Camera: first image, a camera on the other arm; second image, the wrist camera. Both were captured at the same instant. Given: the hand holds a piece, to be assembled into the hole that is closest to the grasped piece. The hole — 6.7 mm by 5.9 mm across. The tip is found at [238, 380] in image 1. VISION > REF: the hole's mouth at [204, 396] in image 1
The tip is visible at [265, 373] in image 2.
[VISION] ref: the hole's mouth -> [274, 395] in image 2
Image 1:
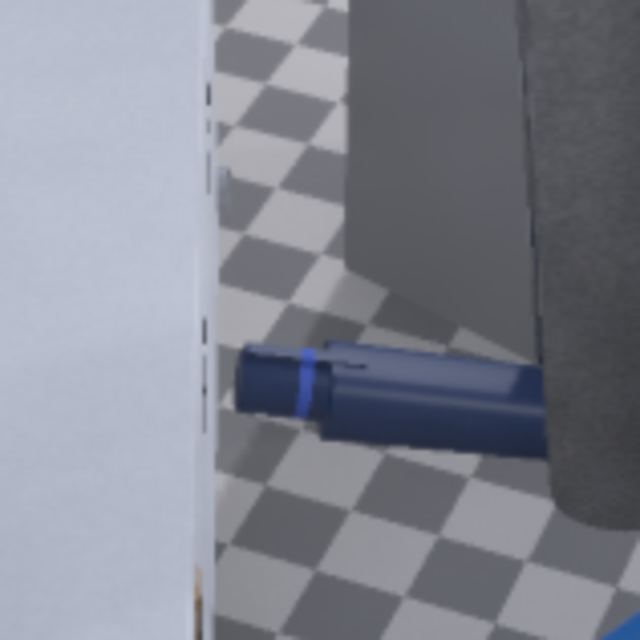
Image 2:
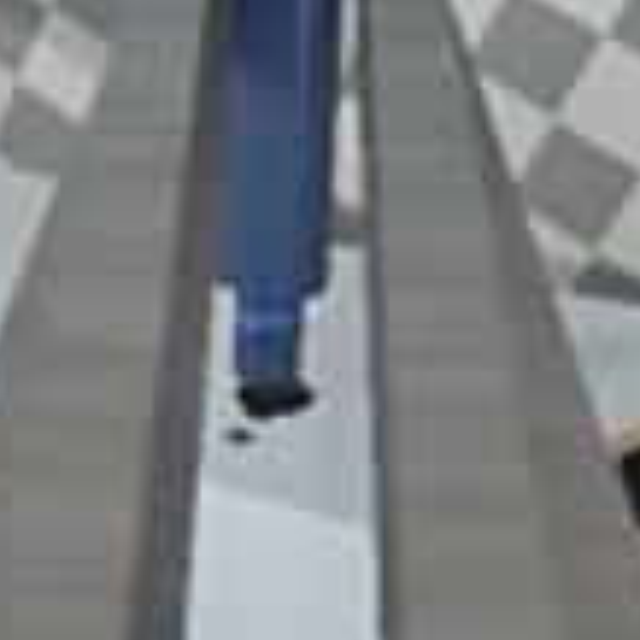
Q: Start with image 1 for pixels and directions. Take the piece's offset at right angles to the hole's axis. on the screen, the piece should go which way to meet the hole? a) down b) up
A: a
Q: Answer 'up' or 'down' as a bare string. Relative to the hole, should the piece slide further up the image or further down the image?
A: down
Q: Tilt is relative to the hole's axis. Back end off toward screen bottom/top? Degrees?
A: Toward screen bottom, 6°
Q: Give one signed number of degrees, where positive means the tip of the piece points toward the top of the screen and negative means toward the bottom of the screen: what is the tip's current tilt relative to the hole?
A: 6
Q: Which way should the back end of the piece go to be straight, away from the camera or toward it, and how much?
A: Toward the camera, 9 degrees.
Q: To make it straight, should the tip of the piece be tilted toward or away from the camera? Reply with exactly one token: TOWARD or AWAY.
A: AWAY
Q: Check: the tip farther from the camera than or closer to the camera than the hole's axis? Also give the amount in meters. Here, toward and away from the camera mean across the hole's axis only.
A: closer, 0.0008 m
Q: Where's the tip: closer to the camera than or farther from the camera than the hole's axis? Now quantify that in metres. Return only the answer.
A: closer, 0.0008 m
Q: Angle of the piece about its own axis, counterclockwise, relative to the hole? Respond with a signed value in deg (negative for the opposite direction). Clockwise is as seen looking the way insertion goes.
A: -1
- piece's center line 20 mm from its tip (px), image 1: [470, 405]
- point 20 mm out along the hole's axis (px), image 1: [443, 396]
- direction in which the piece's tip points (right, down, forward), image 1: [-0.97, -0.06, -0.22]
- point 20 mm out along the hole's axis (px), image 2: [284, 165]
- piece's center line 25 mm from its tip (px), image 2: [285, 54]
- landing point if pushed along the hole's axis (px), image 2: [264, 404]
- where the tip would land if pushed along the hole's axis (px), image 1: [204, 380]
